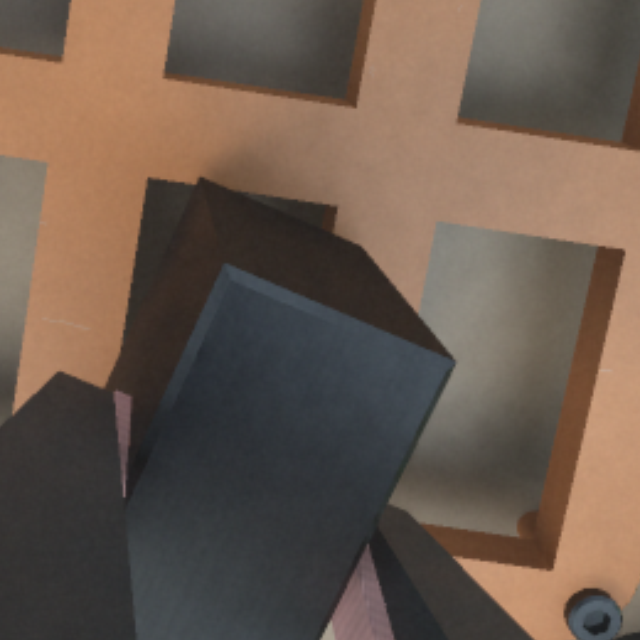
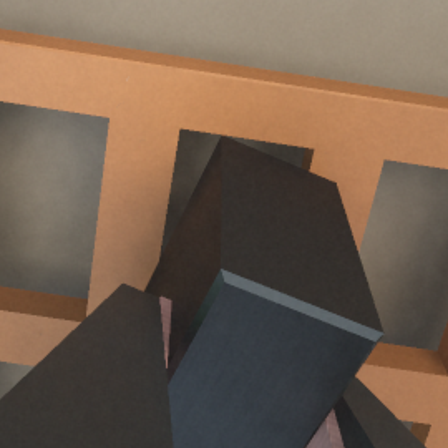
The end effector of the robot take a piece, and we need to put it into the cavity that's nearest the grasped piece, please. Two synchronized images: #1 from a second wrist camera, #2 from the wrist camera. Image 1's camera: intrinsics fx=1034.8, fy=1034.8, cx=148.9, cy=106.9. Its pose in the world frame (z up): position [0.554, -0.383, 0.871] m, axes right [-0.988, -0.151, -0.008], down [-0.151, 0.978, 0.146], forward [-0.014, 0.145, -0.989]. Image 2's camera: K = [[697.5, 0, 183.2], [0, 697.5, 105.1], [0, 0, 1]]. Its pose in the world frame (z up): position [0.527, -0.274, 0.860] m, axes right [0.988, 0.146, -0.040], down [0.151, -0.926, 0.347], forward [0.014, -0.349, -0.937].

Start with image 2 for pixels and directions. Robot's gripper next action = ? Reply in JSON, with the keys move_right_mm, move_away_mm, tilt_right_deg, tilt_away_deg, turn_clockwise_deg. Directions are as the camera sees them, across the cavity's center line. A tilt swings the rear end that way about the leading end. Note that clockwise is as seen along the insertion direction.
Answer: {"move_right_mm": -0.4, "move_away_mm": -0.3, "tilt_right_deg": 1, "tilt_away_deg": -1, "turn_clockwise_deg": -15}
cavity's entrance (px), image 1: (214, 358)
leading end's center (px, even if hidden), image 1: (211, 358)
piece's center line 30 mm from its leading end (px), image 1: (232, 480)
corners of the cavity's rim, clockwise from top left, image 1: (147, 177), (338, 206), (278, 530), (96, 504)
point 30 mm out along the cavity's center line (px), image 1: (232, 487)
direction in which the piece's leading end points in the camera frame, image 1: [-0.01, -0.12, 0.99]
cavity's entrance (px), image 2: (226, 245)
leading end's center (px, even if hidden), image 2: (229, 249)
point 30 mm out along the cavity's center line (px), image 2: (230, 365)
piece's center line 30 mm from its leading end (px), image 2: (230, 375)
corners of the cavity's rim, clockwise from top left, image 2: (179, 128), (314, 148), (267, 349), (147, 332)
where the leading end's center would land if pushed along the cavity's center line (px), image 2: (228, 247)
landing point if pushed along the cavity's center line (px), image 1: (210, 356)
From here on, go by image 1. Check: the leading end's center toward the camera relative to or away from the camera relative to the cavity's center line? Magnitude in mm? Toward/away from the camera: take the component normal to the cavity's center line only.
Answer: 0 mm
